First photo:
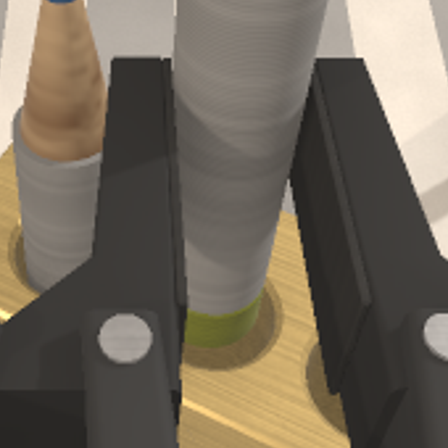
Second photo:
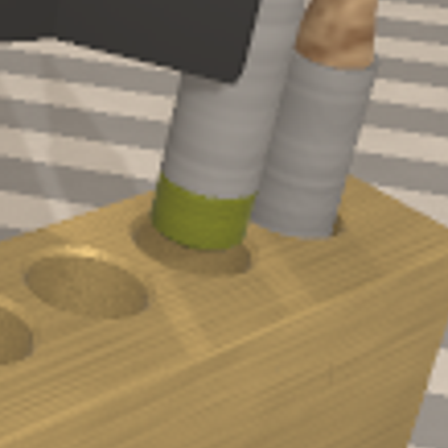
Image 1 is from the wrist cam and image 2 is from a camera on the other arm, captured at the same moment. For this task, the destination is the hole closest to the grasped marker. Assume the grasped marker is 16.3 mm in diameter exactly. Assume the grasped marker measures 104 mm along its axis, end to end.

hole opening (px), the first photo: (214, 308)
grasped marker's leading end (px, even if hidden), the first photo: (206, 304)
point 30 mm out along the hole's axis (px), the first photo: (233, 188)
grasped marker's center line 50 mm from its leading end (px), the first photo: (240, 75)
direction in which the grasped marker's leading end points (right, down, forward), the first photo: [-0.02, 0.71, 0.70]
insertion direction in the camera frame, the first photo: [-0.02, 0.71, 0.70]
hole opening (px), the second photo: (194, 242)
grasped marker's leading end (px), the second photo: (196, 229)
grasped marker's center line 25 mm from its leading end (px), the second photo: (229, 92)
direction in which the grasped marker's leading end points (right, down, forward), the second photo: [-0.15, 0.86, 0.50]
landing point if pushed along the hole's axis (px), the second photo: (194, 238)
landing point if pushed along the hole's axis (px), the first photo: (205, 310)
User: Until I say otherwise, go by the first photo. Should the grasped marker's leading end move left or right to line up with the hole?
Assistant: right
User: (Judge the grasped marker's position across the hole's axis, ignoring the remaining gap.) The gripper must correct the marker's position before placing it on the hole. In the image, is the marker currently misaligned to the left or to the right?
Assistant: To the left
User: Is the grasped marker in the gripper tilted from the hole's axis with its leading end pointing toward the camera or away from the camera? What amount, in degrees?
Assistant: 0°
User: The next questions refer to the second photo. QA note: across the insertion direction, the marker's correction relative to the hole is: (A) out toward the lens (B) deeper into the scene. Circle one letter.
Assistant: A
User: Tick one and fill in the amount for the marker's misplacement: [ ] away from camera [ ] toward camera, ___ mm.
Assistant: Away from camera, 1.5 mm
